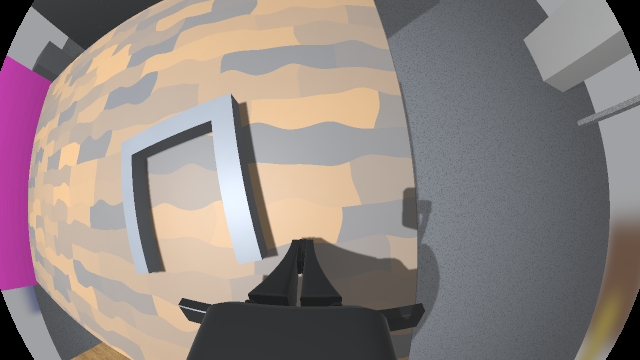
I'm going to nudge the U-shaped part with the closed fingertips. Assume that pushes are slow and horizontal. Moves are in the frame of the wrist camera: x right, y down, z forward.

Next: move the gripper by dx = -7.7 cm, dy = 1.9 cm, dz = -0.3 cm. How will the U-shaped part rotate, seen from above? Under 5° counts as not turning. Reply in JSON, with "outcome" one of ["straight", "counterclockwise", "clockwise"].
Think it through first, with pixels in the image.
The push goes from (303, 245) to (204, 263).
In the image, it goes mostly left.
The center of mass is at (174, 174).
The push's line passes below the center of mass.
Pushing left, below the center of mass, turns it clockwise.
Answer: {"outcome": "clockwise"}
